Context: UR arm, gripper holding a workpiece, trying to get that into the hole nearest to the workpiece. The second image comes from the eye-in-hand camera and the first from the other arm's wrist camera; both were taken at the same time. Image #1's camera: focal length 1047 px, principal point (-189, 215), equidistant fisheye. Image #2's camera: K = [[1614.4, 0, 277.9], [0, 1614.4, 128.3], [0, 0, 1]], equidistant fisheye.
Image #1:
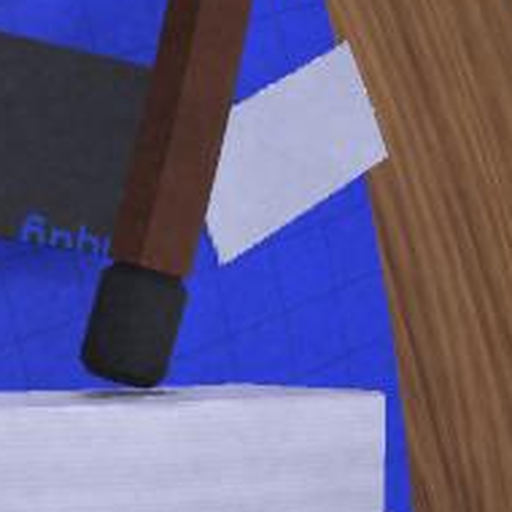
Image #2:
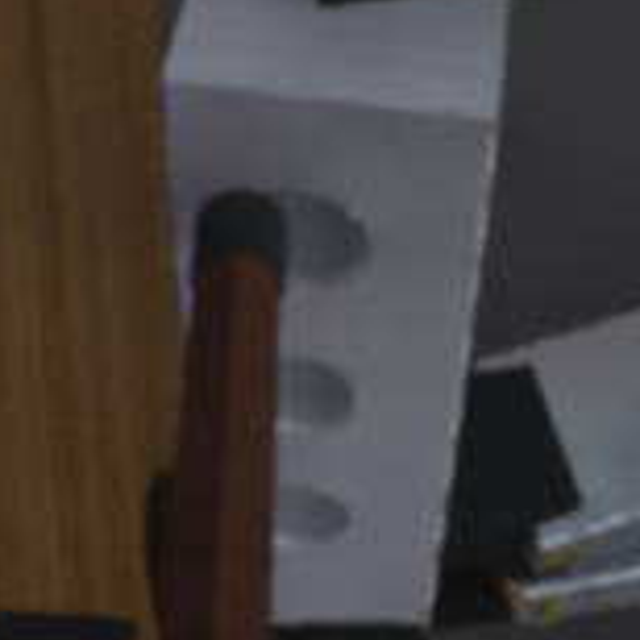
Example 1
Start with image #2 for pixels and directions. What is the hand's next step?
Tilt the workpiece's tail end 5.8° left and 15.9° away from the camera, pivoting on its leading end. Move the workpiece 4.5 mm right and 2.1 mm away from the camera. Then slide it straight in.
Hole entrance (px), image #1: (98, 394)
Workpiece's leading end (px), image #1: (118, 380)
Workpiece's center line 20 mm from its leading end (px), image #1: (181, 134)
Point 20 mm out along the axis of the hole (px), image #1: (91, 130)
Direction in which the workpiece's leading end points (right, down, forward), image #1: [-0.25, 0.97, 0.02]
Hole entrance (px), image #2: (295, 242)
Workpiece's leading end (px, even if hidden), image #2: (242, 221)
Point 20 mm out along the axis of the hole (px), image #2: (252, 452)
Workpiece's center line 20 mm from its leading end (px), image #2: (231, 386)
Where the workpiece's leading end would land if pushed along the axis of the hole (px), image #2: (244, 212)
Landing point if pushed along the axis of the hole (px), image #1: (118, 391)

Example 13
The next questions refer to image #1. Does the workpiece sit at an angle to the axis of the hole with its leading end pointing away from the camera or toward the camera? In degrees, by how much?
3.9° away

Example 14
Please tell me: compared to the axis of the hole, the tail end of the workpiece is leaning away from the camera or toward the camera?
Toward
